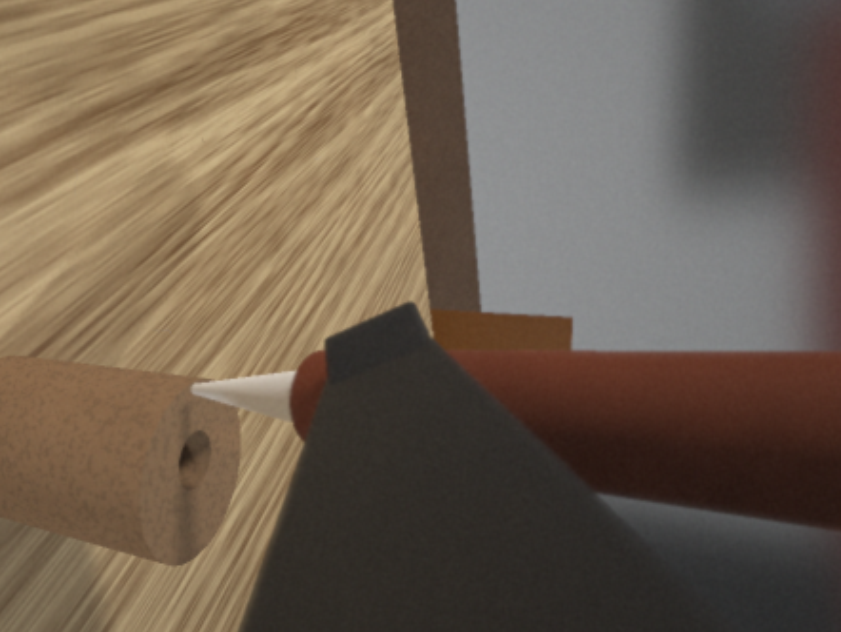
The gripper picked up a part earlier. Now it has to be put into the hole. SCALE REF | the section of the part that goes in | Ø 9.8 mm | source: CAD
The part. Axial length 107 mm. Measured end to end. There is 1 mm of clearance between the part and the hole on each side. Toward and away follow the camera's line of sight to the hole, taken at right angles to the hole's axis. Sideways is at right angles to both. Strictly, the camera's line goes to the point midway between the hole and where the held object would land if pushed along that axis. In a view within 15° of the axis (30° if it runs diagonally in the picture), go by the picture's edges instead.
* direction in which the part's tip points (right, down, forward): [-0.70, 0.13, 0.70]
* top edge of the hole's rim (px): (200, 430)
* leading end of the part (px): (194, 389)
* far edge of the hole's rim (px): (209, 461)
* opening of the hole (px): (195, 459)
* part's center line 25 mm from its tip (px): (281, 395)
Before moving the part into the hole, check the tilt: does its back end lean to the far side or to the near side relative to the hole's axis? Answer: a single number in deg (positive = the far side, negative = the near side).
-21
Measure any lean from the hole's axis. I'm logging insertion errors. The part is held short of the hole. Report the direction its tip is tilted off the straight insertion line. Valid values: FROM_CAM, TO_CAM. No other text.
FROM_CAM
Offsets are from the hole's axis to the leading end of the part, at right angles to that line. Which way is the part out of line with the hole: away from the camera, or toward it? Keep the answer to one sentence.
It is out of line toward the camera.
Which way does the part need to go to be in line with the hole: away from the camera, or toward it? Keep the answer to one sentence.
It needs to go away from the camera.
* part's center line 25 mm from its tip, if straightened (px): (310, 404)
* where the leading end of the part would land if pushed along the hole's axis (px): (182, 387)
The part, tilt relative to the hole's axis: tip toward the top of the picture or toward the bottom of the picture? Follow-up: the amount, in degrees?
1° down
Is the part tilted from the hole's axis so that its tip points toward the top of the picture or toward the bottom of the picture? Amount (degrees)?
1° down
